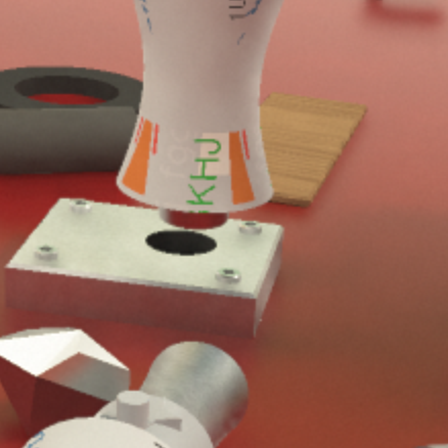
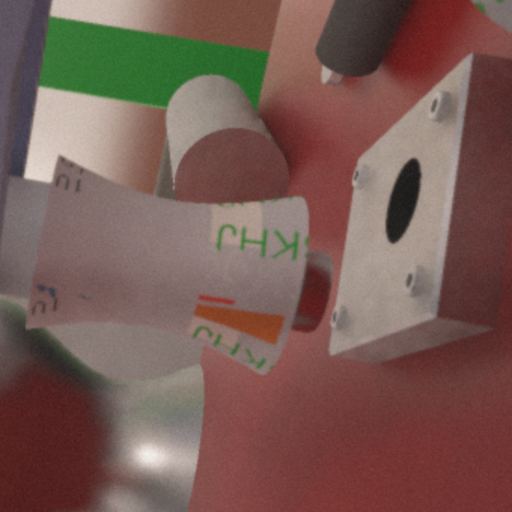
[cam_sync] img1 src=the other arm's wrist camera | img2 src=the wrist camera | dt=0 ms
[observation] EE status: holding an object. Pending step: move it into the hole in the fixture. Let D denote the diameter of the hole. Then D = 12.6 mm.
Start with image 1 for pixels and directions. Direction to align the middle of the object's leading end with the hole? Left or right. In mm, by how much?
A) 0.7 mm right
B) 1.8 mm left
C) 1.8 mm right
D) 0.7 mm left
B

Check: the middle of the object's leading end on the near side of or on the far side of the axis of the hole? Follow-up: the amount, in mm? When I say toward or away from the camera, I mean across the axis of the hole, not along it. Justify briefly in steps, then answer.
Image 1: tip at [193, 218], hole at [181, 242]
Image 2: tip at [319, 293], hole at [402, 201]
Let g be the gap along the axis, d the offset away from image 1's camera, and s the offset to the right in image 1
s ≈ 1.8 mm
In image 1 it looks 4.0 mm out along the axis: 0.94 g + 0.35 d = 4.0
In image 2 it looks 14.3 mm across the axis (down is positive): -0.88 d - 0.48 s = 14.3
Solving: g = 10.7 mm, d = -17.2 mm
=> 17.2 mm to the near side
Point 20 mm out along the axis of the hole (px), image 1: [187, 130]
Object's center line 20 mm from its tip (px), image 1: [200, 97]
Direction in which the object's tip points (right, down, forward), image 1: [-0.09, 0.88, 0.46]
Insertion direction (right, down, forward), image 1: [-0.09, 0.89, 0.45]
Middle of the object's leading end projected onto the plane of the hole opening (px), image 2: [398, 308]
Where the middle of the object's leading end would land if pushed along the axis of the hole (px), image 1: [189, 279]
